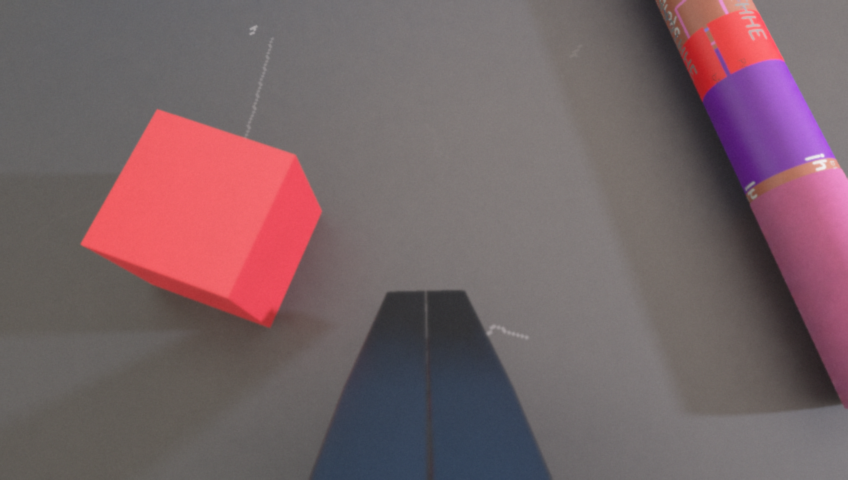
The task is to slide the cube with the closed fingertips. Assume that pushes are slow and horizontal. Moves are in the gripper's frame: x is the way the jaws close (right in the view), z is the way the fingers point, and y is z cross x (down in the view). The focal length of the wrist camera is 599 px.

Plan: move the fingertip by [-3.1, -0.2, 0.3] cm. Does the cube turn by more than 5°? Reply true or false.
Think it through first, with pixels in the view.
The push goes from [426, 298] to [249, 282].
In the view, it goes mostly left.
The center of mass is at [217, 225].
The push's line passes below the center of mass.
Pushing left, below the center of mass, turns it clockwise.
Answer: true
